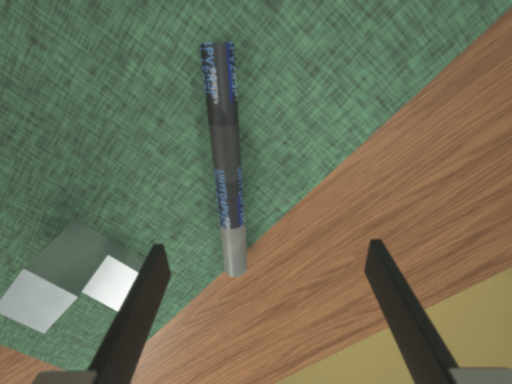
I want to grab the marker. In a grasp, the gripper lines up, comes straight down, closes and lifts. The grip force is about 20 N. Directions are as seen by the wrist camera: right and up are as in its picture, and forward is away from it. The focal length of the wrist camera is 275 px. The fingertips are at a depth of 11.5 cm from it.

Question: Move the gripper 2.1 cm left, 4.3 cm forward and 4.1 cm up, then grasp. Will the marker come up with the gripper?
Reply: Yes

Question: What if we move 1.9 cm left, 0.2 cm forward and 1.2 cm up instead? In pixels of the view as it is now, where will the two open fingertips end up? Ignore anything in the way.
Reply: (126, 231) and (320, 226)

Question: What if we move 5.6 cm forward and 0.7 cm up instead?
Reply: (196, 227) and (330, 223)
